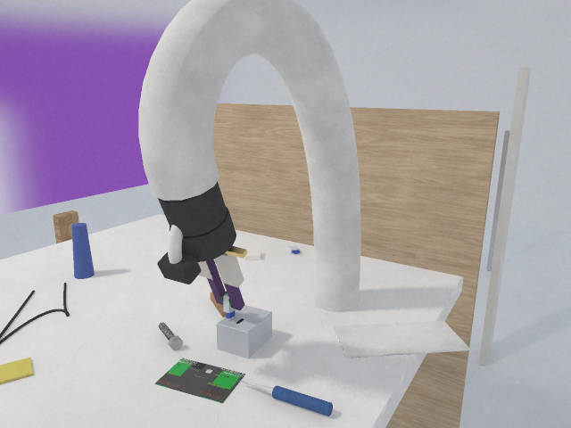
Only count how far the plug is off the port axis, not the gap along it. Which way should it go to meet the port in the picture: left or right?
Right

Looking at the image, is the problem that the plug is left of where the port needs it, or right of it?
It's left of it.

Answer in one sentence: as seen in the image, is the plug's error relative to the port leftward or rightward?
Its error is leftward.
